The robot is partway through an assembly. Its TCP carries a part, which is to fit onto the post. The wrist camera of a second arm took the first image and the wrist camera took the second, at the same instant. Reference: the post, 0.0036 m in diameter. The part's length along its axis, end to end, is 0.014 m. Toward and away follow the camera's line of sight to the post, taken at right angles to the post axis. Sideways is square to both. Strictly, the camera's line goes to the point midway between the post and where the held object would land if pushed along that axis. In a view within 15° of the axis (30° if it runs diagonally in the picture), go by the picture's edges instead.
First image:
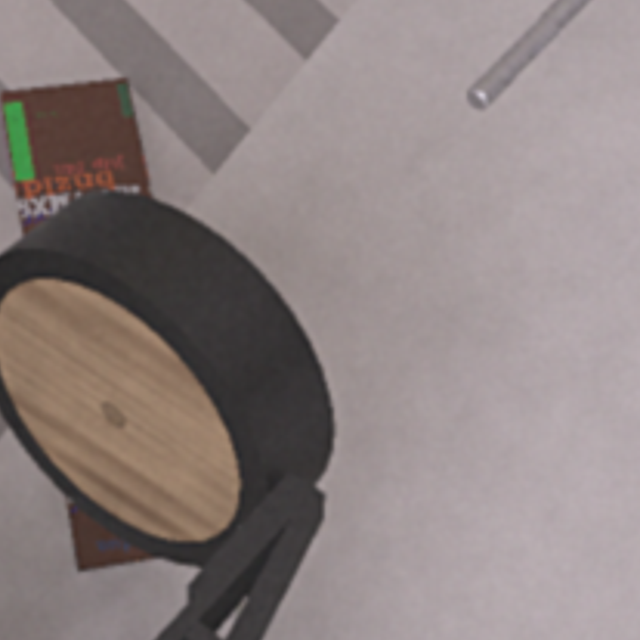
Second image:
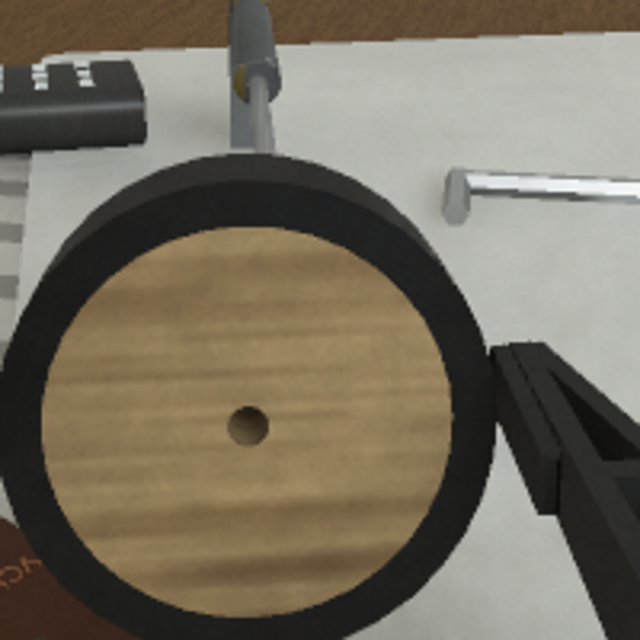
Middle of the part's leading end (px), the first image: [187, 349]
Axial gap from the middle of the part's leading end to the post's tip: 57 mm
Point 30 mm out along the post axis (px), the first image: [346, 234]

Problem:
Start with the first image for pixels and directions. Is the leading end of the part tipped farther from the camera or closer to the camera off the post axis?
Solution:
Farther
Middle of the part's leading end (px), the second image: [246, 371]
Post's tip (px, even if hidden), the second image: [268, 184]
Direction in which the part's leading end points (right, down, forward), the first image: [0.57, -0.56, 0.61]

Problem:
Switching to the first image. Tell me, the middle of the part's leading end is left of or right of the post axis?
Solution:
Left
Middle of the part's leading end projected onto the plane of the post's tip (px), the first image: [449, 84]
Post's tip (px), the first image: [475, 101]
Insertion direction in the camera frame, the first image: [0.58, -0.64, 0.51]
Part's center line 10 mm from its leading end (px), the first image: [133, 397]
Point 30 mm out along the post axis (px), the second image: [277, 266]
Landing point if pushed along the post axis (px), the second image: [239, 183]
